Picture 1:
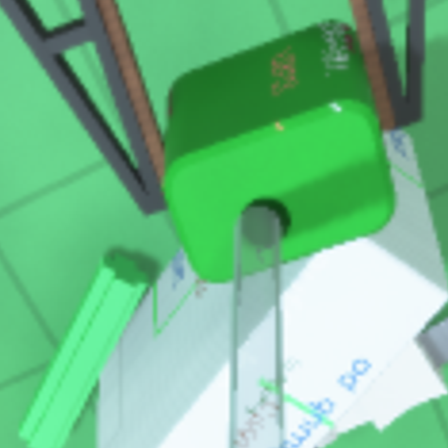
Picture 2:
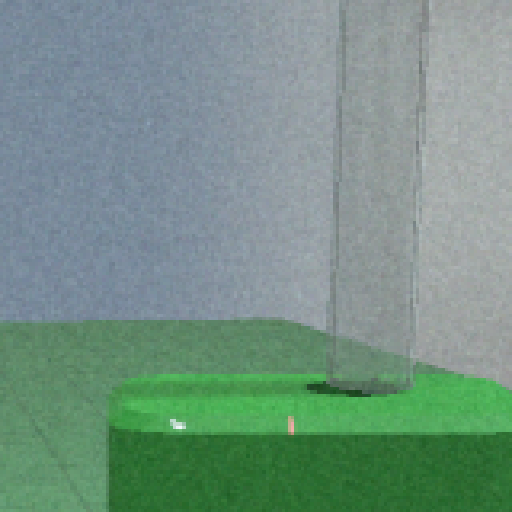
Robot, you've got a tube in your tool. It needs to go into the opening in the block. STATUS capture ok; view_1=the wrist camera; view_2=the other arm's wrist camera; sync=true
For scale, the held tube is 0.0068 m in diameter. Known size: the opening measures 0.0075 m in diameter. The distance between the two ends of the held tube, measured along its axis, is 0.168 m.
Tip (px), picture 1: x=257, y=228
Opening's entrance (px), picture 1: x=264, y=222
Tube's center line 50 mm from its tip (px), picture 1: x=256, y=406
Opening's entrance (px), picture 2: x=353, y=388
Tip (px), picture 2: x=369, y=383
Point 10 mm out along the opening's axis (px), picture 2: x=355, y=258
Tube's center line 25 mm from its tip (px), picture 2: x=382, y=58
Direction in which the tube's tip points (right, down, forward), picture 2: [-0.02, 0.99, 0.10]
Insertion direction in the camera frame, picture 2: [0.00, 1.00, 0.09]
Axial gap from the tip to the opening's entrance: 0 mm
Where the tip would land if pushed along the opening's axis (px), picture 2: x=369, y=387
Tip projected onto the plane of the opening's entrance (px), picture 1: x=257, y=228
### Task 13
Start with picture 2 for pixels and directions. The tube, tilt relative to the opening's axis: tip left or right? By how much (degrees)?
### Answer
Left, 2°
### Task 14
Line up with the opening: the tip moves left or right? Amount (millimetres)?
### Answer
Left, 1 mm
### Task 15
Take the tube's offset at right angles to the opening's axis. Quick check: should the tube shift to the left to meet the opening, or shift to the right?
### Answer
It should shift to the left.
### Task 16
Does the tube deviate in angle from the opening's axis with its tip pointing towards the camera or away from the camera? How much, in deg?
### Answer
Away, 1°
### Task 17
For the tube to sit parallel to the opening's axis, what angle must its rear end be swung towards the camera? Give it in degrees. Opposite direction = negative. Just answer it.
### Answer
-1
